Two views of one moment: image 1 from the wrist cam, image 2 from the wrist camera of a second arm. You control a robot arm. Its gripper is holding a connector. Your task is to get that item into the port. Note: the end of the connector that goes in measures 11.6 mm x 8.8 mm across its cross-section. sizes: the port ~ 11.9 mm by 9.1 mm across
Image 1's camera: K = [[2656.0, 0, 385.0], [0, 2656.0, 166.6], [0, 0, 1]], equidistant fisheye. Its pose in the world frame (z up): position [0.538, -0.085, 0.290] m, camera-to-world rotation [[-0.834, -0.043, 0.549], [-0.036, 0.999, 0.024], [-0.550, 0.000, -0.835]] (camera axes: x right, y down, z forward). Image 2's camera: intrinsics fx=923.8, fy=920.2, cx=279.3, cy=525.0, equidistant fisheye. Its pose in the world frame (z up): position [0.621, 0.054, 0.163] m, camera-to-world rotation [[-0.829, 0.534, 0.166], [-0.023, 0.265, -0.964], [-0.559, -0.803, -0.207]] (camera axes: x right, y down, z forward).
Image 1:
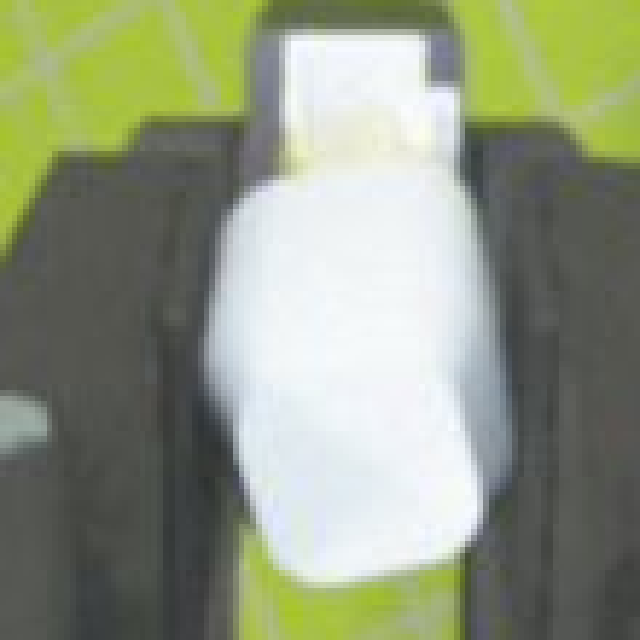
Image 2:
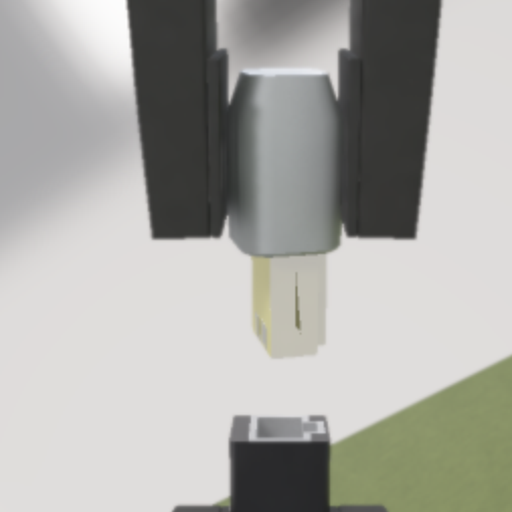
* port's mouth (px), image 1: (353, 144)
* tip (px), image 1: (362, 196)
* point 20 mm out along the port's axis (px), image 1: (352, 185)
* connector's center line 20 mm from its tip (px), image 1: (360, 320)
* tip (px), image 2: (283, 343)
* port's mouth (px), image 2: (279, 427)
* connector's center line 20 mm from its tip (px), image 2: (283, 208)
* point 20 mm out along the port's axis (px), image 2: (279, 294)
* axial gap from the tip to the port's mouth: 13.1 mm
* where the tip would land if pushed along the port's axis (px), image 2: (283, 430)
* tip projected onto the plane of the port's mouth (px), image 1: (362, 168)
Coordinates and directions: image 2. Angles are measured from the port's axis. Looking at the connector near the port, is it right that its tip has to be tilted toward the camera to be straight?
Yes
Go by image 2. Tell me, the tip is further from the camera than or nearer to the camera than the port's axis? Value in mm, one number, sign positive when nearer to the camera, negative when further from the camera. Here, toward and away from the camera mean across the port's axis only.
+1.6
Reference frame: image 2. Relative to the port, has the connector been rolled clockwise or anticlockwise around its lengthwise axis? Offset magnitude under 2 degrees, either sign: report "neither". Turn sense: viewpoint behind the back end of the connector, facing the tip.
anticlockwise
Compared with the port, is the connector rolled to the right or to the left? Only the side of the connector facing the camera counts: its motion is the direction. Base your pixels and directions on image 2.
right
